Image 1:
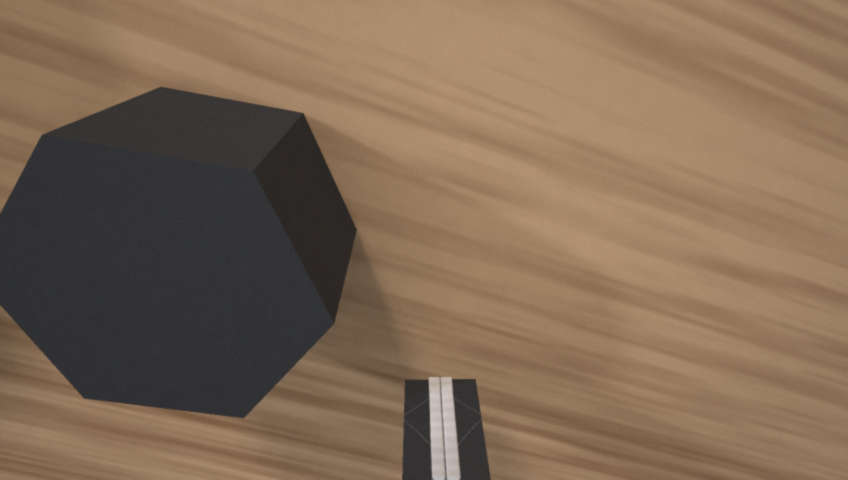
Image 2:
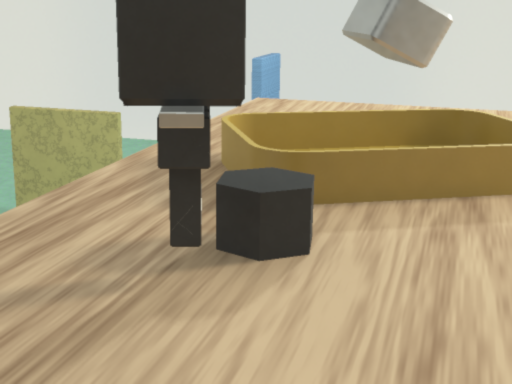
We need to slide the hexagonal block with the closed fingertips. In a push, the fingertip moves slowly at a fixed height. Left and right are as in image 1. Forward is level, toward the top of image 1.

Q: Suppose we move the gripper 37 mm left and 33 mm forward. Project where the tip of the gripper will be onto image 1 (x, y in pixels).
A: (253, 277)

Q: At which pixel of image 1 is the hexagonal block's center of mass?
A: (200, 246)

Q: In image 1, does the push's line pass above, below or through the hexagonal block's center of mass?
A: Through it

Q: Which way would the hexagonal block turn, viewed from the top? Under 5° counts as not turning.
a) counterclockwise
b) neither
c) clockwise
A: b
